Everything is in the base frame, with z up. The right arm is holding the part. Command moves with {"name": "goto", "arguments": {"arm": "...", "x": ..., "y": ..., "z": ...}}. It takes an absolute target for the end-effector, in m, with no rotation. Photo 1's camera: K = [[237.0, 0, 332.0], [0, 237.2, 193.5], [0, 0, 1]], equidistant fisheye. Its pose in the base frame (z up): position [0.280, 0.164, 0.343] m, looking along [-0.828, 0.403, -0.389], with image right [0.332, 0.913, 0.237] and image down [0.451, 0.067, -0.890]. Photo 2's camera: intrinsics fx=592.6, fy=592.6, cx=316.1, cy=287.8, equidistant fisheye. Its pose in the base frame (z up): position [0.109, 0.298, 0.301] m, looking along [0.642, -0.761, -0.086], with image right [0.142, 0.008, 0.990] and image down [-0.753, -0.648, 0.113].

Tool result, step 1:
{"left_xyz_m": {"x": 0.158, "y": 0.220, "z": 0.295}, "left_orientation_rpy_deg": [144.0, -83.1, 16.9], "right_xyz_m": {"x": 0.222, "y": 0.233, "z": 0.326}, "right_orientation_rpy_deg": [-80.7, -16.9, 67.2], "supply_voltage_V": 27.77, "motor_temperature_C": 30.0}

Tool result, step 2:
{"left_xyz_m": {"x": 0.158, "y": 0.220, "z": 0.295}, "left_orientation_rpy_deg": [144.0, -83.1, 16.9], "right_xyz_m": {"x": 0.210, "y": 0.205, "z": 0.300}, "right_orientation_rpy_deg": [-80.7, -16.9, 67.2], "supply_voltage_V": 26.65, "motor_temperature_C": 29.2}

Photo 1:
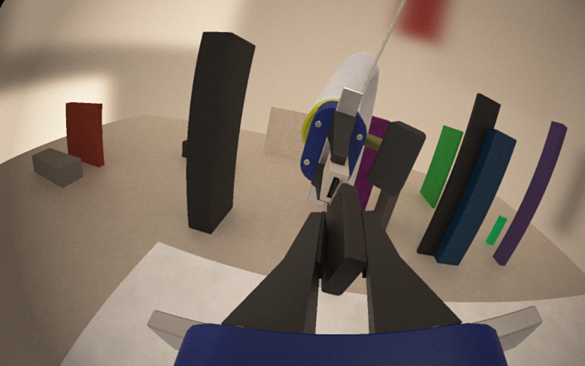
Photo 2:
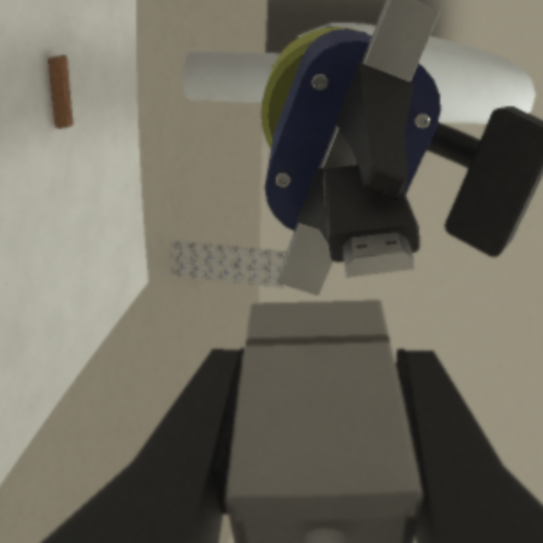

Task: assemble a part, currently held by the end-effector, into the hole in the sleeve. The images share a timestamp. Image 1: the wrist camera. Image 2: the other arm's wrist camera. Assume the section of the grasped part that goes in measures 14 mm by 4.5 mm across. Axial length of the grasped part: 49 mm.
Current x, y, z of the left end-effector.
{"x": 0.158, "y": 0.220, "z": 0.295}
